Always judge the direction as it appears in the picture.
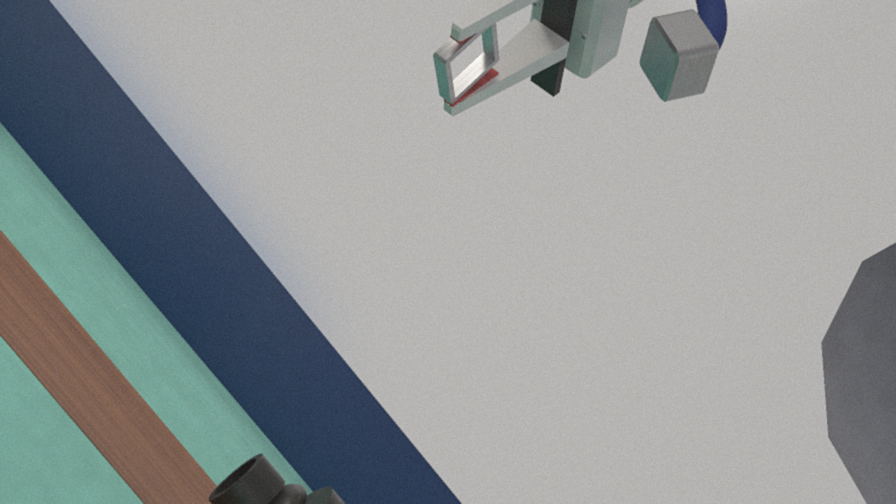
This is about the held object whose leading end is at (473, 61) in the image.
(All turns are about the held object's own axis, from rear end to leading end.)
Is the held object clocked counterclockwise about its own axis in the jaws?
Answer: yes

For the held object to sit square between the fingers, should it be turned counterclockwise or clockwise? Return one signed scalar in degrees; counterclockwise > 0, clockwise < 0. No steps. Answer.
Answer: -13

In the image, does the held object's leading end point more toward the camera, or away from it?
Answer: toward
